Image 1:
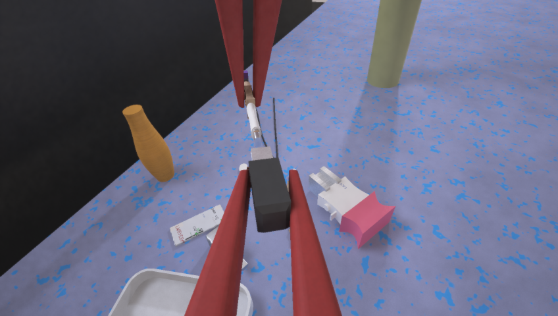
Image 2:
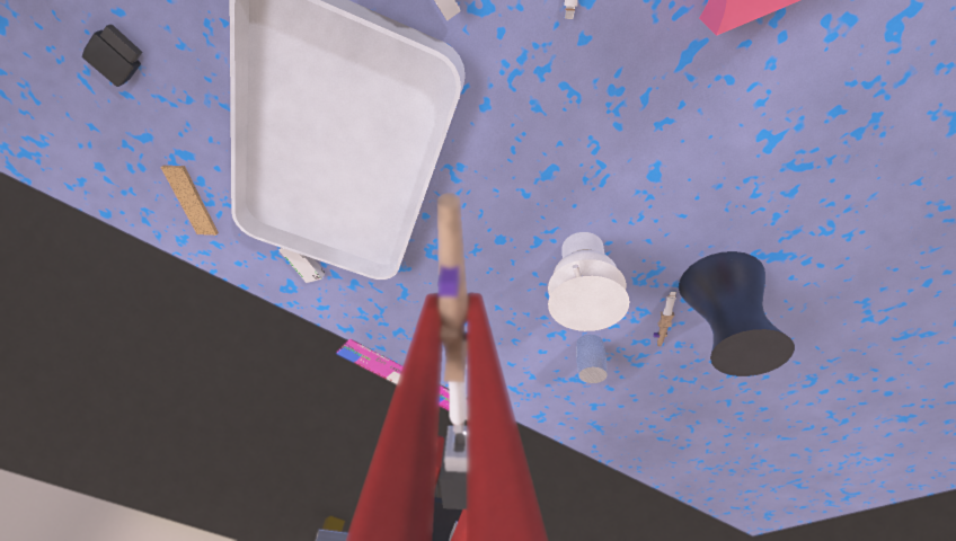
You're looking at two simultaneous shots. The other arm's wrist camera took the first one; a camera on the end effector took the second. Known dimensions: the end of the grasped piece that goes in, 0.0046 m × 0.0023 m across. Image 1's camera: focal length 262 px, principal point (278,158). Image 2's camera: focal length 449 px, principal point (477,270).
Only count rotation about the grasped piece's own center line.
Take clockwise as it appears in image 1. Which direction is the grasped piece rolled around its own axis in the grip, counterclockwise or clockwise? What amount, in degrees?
Counterclockwise, 4°
